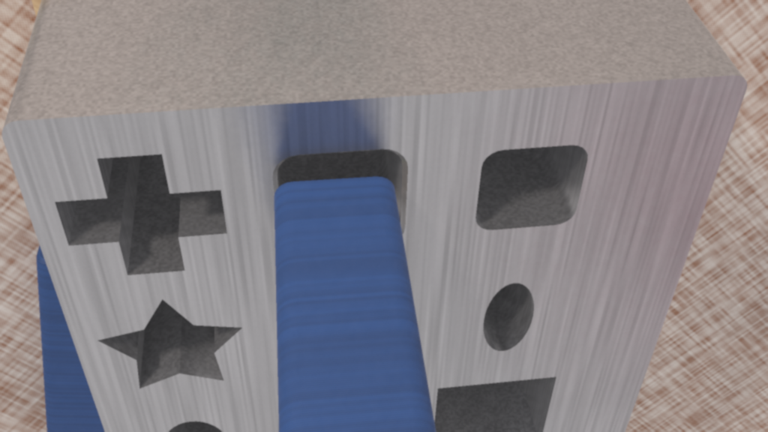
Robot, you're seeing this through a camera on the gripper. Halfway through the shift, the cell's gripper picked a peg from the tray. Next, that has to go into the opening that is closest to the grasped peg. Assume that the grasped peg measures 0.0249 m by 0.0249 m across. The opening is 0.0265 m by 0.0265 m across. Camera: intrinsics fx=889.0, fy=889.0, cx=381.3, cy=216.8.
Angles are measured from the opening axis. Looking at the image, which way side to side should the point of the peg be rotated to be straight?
Left
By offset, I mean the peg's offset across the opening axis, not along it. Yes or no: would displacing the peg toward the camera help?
Yes
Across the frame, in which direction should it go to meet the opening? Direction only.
right
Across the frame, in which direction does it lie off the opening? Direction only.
left
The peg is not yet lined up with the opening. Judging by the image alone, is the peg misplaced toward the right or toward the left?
Toward the left
